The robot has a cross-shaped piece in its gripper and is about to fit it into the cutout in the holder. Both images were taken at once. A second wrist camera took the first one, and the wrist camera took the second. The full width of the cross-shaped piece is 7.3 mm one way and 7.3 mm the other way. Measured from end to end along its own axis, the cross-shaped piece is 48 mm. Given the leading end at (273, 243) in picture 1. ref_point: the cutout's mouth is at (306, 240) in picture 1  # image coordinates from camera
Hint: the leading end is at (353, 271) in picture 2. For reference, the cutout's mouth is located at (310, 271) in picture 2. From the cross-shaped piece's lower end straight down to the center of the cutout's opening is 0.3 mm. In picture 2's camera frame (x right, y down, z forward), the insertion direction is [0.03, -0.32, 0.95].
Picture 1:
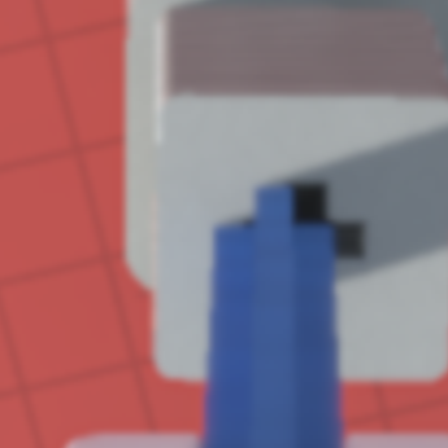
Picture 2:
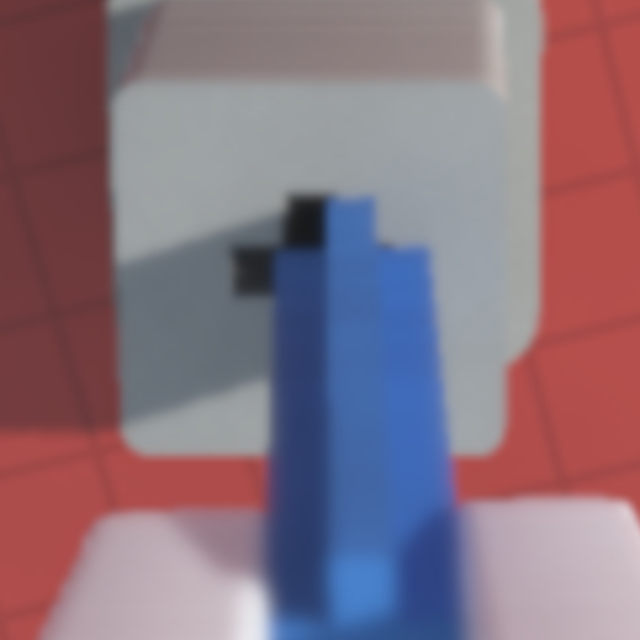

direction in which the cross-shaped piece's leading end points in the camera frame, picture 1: [0.00, -0.32, 0.95]

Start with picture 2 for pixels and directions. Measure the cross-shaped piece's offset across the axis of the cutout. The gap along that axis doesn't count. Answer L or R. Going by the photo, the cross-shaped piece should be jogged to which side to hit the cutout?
L

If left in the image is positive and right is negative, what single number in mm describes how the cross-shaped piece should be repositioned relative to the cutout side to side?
+2 mm
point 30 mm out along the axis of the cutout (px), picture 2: (281, 483)
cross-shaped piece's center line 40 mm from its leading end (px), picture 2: (362, 575)
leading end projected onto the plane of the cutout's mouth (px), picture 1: (273, 241)
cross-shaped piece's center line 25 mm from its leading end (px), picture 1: (273, 407)

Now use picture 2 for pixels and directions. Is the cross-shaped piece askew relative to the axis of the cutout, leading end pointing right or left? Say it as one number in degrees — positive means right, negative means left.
-2

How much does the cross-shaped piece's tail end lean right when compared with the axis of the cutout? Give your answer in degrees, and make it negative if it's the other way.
2
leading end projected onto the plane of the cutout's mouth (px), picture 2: (353, 269)
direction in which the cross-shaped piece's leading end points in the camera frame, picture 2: [-0.01, -0.32, 0.95]

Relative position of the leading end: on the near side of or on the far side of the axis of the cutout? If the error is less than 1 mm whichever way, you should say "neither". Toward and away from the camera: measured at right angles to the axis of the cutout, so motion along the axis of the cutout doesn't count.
neither
